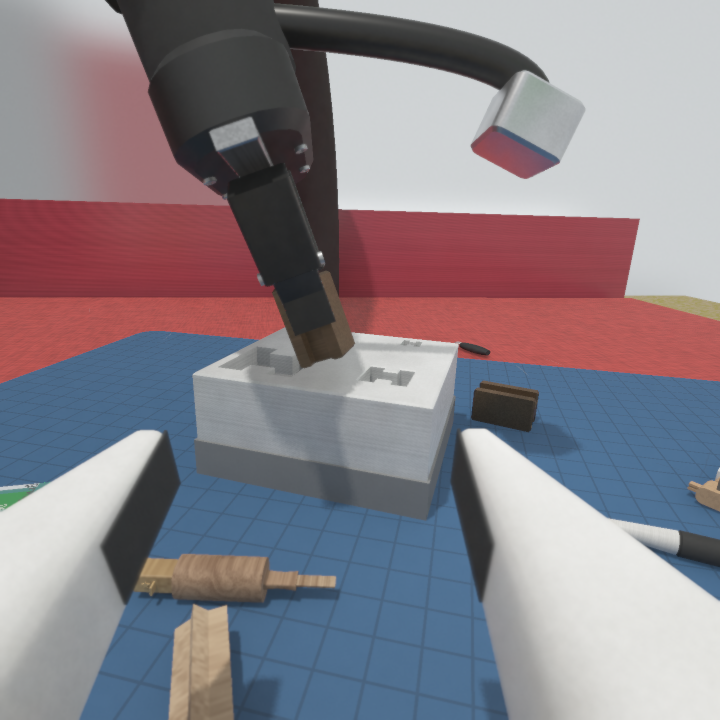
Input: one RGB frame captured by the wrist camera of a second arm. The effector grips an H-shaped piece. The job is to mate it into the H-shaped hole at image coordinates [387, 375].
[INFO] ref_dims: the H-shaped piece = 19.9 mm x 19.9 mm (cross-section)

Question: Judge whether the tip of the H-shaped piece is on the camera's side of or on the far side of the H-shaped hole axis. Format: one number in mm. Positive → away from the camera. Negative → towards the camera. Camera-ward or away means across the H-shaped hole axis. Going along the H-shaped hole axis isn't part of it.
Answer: -6
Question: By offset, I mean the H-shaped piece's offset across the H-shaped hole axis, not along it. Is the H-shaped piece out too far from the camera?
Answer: No
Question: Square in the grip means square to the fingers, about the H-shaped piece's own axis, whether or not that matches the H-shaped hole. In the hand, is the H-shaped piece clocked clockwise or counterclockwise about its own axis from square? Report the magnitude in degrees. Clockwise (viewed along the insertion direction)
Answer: Clockwise, 20.2°
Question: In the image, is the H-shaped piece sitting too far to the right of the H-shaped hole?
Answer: No
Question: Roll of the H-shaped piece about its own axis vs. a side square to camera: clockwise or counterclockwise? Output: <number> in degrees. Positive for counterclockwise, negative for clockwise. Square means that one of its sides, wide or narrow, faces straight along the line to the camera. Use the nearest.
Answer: -22.8
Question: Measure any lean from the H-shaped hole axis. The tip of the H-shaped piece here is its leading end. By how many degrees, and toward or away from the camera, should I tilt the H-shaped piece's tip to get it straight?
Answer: 5.9 degrees, away from the camera.
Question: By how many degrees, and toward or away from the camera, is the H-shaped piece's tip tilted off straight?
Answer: 5.9 degrees, toward the camera.
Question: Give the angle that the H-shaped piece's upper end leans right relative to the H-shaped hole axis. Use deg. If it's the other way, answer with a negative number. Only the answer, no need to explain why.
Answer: -21.0
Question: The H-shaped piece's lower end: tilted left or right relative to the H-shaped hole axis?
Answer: Right
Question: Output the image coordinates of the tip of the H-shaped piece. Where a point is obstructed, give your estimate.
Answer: [329, 357]
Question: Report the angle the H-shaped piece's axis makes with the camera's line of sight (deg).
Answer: 80.6°
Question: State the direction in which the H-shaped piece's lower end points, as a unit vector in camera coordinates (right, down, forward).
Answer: [0.33, 0.92, 0.19]
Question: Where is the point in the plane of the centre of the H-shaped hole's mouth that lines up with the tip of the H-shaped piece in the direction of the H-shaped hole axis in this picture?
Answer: [329, 377]
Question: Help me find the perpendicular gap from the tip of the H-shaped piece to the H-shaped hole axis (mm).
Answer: 27 mm
